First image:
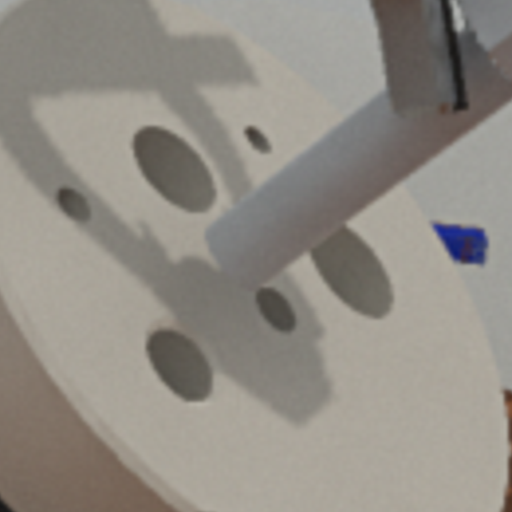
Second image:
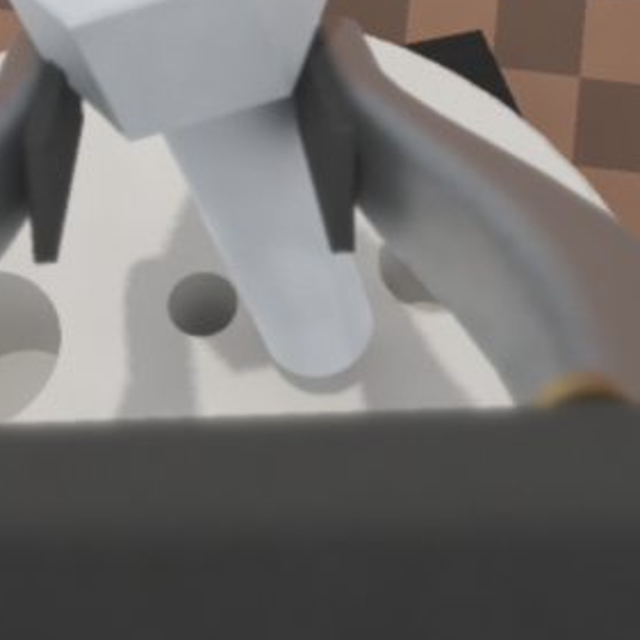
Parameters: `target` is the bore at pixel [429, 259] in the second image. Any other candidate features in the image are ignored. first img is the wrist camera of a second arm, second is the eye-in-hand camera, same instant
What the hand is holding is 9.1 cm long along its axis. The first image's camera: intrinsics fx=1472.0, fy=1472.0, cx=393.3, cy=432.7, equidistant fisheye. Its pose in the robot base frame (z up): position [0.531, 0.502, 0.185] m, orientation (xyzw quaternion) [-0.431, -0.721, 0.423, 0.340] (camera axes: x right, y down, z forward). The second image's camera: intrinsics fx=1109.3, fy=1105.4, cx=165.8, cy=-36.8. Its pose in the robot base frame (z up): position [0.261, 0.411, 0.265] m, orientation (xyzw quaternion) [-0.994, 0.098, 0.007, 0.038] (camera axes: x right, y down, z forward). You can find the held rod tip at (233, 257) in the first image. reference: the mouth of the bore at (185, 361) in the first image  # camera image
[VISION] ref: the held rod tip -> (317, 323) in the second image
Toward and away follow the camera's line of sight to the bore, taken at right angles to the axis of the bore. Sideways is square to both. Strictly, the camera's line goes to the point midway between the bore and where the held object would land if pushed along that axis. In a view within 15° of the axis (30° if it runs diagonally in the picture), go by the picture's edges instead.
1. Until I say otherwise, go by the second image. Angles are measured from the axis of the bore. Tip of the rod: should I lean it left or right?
Left.
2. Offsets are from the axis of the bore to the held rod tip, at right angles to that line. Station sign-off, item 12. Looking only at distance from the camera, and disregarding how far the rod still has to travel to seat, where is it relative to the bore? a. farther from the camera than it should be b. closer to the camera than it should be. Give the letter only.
b
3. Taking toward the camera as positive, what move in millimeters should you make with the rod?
-17.4 mm
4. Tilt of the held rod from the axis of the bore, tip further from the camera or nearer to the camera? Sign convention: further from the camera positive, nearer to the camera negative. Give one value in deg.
+1
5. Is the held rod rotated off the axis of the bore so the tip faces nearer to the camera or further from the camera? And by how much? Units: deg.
1 degree further
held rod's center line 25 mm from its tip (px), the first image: (323, 188)
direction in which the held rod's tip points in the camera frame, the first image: [-0.77, 0.51, 0.39]
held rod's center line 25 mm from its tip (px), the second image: (281, 239)
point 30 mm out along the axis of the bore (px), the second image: (432, 153)
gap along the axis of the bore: 9.8 mm
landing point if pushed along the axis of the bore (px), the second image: (320, 353)
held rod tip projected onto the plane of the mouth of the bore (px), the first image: (203, 282)
